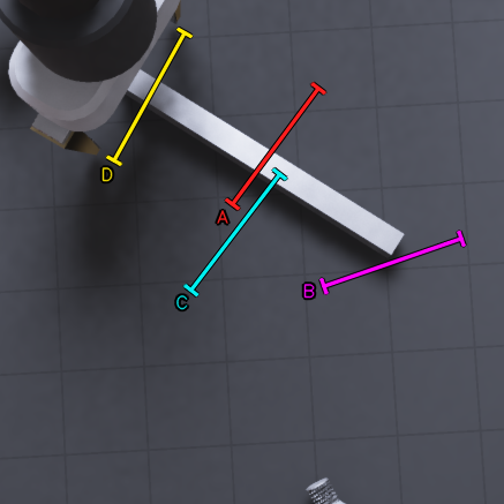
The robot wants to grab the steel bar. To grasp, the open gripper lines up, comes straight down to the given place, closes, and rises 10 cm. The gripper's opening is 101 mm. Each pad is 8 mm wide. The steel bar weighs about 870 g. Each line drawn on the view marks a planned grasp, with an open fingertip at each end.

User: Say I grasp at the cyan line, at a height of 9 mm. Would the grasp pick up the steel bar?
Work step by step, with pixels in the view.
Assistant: Open fingertips: (191, 290) and (279, 174)
Way in: a finger hits the steel bar at (275, 164).
Answer: No
